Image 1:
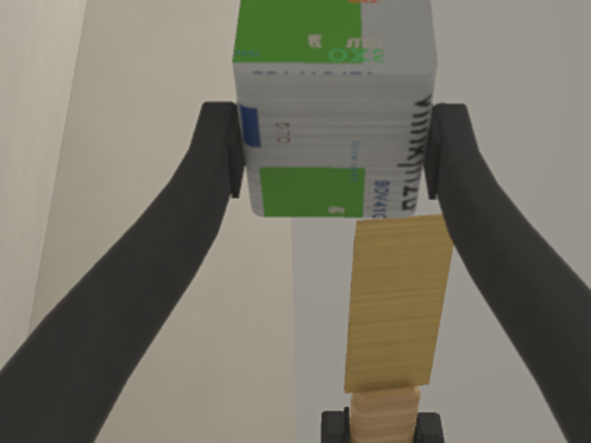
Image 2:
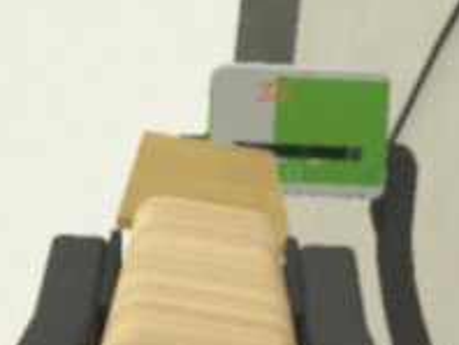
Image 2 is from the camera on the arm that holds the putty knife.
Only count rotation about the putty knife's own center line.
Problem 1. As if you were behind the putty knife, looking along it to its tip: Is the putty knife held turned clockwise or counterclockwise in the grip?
Clockwise
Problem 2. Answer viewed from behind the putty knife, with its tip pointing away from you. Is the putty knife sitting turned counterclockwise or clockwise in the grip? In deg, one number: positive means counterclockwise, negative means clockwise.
-7.6
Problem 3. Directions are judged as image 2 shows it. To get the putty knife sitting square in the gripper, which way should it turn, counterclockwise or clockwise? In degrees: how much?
Counterclockwise, 7.6°
